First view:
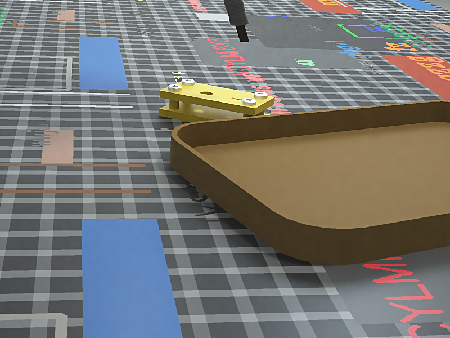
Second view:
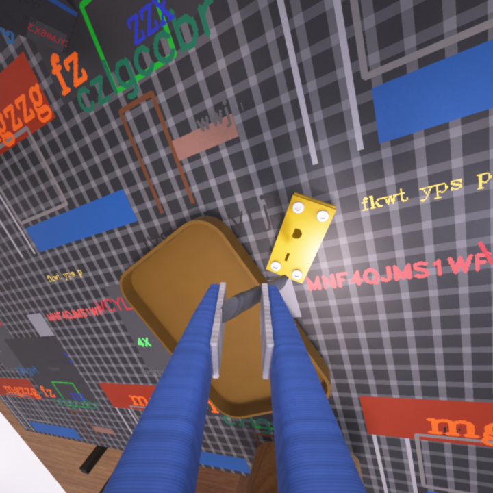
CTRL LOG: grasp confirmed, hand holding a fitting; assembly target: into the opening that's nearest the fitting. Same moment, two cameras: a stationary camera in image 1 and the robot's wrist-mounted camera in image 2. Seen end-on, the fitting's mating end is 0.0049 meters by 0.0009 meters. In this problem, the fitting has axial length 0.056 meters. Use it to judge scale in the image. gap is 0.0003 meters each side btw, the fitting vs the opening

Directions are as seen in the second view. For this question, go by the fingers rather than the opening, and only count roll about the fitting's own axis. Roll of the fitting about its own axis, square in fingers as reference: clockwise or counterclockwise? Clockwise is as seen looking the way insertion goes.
clockwise

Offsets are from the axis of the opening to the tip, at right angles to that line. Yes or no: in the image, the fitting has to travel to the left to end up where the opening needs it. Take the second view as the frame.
Yes

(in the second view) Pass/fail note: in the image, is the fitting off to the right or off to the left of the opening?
Off to the right

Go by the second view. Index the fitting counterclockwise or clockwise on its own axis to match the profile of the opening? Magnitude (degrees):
Unclear from this view: somewhere between 7° clockwise and 23° counterclockwise. I'd look again from closer, or from another side.

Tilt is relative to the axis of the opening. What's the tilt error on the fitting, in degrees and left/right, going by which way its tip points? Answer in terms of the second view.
15° right

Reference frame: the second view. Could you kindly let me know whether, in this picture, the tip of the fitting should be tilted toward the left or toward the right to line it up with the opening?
The tip should be tilted toward the left.

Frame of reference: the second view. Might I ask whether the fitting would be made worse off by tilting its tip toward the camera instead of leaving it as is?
No
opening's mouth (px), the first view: [237, 99]
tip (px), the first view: [244, 41]
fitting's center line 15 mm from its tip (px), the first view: [236, 12]
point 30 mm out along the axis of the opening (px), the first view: [241, 38]
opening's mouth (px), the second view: [286, 257]
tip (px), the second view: [285, 280]
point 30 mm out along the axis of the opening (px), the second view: [278, 279]
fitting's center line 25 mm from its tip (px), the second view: [267, 289]
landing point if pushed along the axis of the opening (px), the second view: [292, 259]
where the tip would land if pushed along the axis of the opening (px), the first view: [240, 97]

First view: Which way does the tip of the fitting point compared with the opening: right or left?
Right

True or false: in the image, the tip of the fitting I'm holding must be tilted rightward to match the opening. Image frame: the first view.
False
